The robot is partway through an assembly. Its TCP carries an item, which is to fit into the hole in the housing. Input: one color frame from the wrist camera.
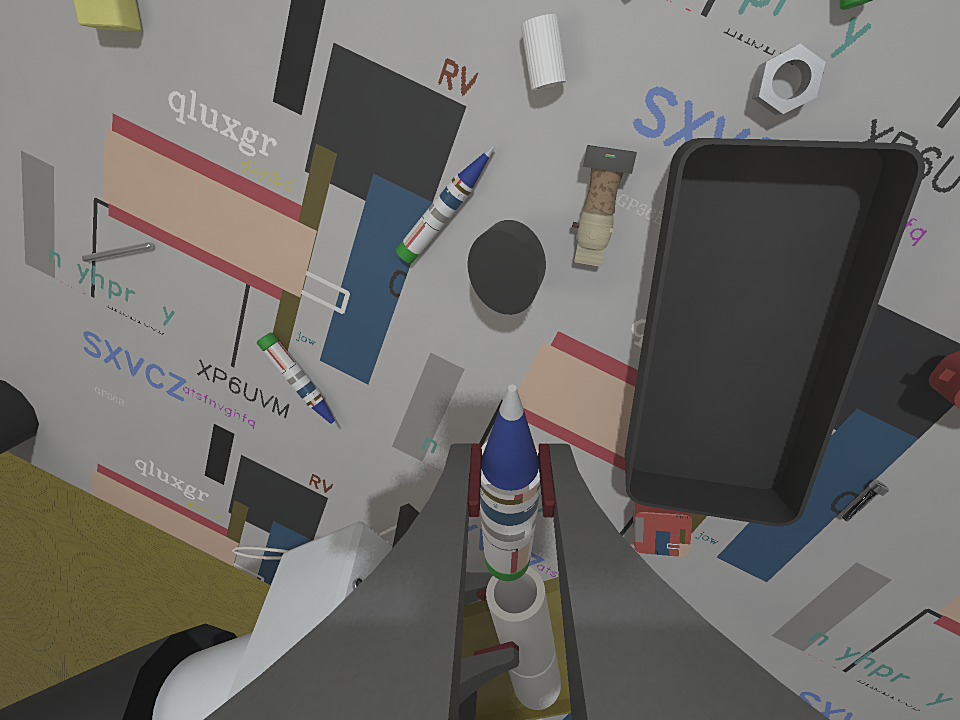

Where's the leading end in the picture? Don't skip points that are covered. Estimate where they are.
(507, 558)

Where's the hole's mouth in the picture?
(515, 591)

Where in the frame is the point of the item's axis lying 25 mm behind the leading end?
(508, 529)

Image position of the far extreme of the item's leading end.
(503, 539)

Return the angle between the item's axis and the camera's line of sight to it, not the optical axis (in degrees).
16°

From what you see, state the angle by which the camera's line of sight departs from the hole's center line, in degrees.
30°

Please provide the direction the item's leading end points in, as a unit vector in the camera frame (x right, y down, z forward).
[0.02, 0.62, 0.79]

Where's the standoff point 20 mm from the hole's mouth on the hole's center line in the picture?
(506, 555)

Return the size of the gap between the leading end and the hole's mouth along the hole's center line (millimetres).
18.8 mm

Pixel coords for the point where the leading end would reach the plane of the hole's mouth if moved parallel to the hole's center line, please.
(515, 591)

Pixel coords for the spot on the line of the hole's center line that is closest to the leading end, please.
(507, 557)

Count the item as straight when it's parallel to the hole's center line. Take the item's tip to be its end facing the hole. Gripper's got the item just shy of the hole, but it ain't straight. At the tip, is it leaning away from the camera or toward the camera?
Away

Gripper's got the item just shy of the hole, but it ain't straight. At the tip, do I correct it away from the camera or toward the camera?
Toward

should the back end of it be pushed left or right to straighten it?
left

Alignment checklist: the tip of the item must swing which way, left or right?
right
